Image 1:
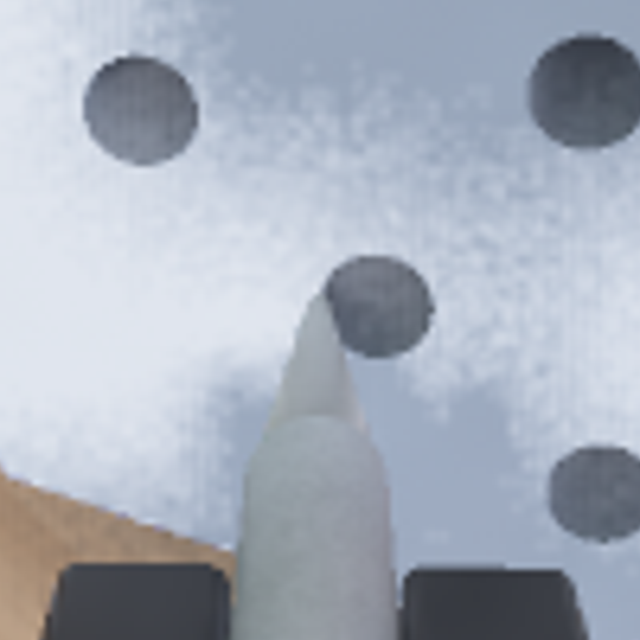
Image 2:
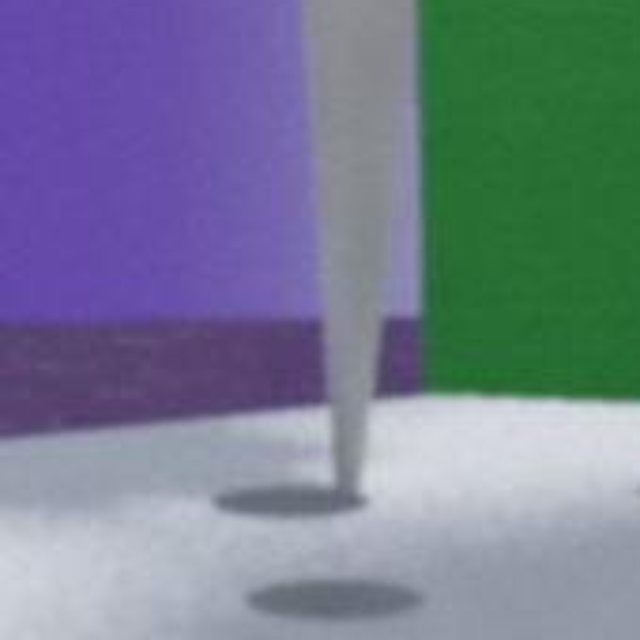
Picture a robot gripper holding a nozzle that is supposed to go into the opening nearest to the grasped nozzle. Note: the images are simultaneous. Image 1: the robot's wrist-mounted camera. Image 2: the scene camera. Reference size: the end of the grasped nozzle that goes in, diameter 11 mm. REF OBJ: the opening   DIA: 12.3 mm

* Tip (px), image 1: [318, 304]
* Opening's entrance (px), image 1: [376, 307]
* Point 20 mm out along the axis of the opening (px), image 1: [357, 391]
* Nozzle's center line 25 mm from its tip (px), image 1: [317, 374]
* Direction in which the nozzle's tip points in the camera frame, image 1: [0.02, -0.26, 0.96]
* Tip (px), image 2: [348, 485]
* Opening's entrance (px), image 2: [290, 502]
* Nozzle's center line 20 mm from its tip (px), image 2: [353, 243]
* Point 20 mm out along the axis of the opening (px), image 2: [284, 244]
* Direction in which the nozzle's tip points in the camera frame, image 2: [0.01, 0.96, 0.27]
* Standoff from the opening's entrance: 0 mm
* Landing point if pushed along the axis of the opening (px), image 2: [348, 490]
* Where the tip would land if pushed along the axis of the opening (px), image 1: [318, 302]
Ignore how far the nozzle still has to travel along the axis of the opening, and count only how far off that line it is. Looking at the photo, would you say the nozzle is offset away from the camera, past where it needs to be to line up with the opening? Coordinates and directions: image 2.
Yes
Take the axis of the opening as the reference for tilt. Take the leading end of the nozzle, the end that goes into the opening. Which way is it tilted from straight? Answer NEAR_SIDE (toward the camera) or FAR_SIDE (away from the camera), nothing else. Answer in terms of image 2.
FAR_SIDE
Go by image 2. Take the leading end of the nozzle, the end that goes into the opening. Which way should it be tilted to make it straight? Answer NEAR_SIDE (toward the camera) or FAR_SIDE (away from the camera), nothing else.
NEAR_SIDE
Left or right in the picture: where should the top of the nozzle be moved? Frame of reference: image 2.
Left
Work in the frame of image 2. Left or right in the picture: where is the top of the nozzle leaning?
Right
